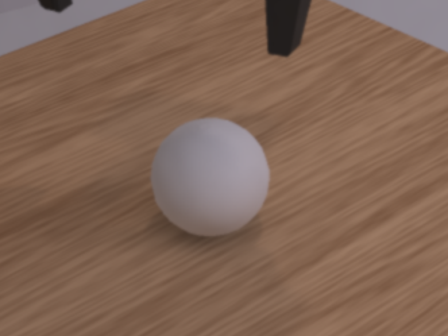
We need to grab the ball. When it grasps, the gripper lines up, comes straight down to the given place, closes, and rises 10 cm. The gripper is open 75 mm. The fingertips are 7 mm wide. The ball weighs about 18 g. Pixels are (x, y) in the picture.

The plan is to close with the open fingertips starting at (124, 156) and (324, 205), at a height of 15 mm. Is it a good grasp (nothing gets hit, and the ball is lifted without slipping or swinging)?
Yes
